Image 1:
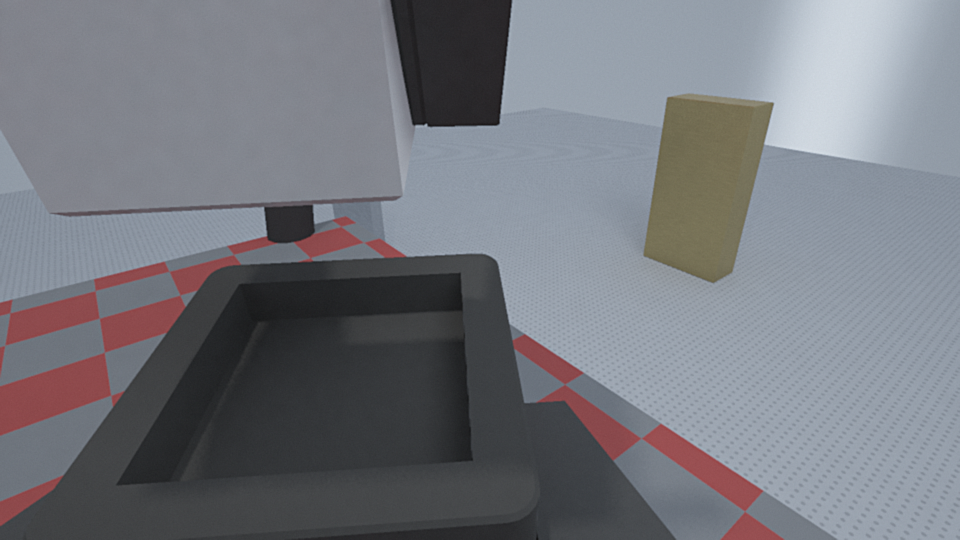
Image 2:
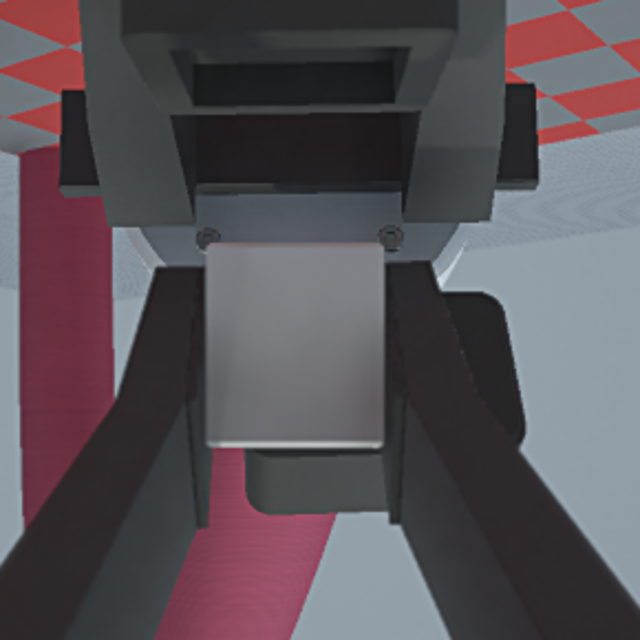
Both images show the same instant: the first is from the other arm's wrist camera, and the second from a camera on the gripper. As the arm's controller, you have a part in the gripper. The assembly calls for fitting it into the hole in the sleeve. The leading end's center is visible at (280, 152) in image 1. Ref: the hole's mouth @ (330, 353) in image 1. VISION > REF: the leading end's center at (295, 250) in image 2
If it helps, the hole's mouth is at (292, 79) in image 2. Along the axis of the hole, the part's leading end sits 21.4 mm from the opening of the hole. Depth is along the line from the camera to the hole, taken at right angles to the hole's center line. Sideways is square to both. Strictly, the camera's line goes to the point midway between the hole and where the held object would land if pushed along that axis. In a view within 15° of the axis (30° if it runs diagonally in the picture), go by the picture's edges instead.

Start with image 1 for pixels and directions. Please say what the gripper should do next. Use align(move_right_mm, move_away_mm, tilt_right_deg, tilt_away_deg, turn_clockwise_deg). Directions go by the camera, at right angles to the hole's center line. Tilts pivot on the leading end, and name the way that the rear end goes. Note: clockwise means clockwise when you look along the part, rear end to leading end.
align(0.1, 0.7, 1, 0, -1)
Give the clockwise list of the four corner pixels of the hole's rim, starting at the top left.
(239, 283), (460, 272), (472, 460), (115, 485)
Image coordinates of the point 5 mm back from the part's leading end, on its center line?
(262, 84)
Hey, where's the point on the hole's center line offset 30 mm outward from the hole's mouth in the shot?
(251, 27)
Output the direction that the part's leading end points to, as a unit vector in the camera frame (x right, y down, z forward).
[0.03, 0.83, 0.55]
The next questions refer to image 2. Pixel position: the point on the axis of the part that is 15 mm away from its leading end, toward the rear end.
(295, 370)
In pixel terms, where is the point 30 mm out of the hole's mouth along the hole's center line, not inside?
(294, 318)
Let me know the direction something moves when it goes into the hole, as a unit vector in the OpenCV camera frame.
[-0.01, -1.00, 0.02]
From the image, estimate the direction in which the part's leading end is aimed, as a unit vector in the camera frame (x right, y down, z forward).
[0.00, -1.00, 0.01]
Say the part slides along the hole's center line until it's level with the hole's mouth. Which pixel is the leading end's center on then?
(293, 81)
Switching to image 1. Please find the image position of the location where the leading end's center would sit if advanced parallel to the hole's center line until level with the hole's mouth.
(330, 357)
